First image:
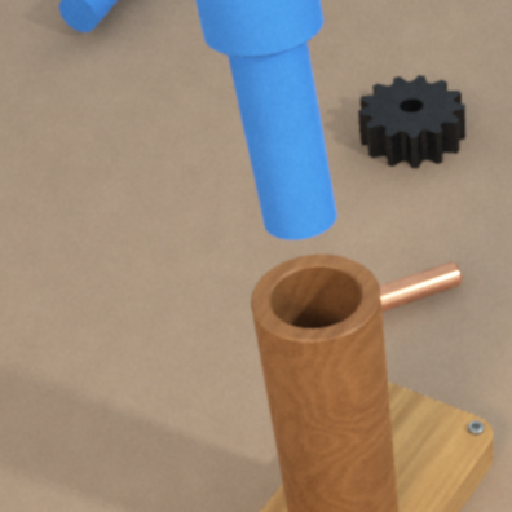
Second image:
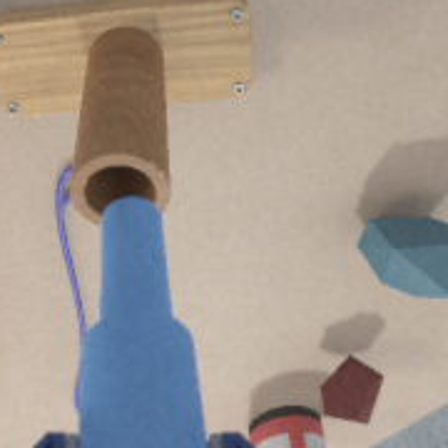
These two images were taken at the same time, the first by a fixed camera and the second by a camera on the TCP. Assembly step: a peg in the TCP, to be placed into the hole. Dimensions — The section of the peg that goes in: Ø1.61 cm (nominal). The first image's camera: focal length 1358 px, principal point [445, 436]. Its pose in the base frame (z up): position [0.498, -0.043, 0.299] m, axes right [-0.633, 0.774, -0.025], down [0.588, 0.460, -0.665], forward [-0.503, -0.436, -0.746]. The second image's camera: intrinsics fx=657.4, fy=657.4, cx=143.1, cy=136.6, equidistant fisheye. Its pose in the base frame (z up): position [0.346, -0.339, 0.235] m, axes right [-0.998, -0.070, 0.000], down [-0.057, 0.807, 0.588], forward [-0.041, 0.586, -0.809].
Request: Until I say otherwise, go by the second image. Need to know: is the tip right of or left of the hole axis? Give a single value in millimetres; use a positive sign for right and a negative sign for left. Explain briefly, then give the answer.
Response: Tip at [131, 222], hole at [119, 194]
Gap along the axis ≈ 17.2 mm
Pushed straight in, it lands at [132, 180]
Its miss has a component of 12.4 px right
Scale that way ≈ 3.5 px/mm
Offset = 12.4 / 3.5 = 3.5 mm
Answer: 3.5
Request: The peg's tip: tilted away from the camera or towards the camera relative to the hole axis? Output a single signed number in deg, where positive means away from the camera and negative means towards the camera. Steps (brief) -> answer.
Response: If it were straight, the peg would be seen about 43° from end-on
It's seen about 37° from end-on
Its back end leans 43 - 37 = 6° towards the camera, so its tip points away from the camera
Answer: 6
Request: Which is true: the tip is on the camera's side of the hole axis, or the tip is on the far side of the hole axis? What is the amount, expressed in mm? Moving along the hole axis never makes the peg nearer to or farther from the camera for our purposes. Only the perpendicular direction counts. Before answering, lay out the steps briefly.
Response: The second image: tip at [131, 222], hole at [119, 194]
The first image: tip at [300, 218], hole at [315, 295]
Let g be the gap along the axis, d the offset away from the second image's camera, and s the offset to the right in the second image
s ≈ 3.5 mm
In the second image it looks 7.2 mm out along the axis: 0.66 g + 0.75 d - 0.01 s = 7.2
In the first image it looks 17.0 mm out along the axis: 0.74 g - 0.48 d + 0.46 s = 17.0
Solving: g = 17.2 mm, d = -5.5 mm
Answer: camera's side, 5.5 mm
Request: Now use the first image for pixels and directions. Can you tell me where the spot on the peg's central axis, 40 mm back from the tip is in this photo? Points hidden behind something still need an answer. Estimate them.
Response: [267, 50]
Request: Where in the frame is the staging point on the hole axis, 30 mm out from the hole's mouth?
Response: [301, 189]
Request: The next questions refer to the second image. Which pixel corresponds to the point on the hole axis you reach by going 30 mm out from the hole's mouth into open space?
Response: [116, 271]
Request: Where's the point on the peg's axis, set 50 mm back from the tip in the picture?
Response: [138, 367]
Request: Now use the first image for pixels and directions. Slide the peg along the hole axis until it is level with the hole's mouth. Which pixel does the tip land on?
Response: [308, 277]
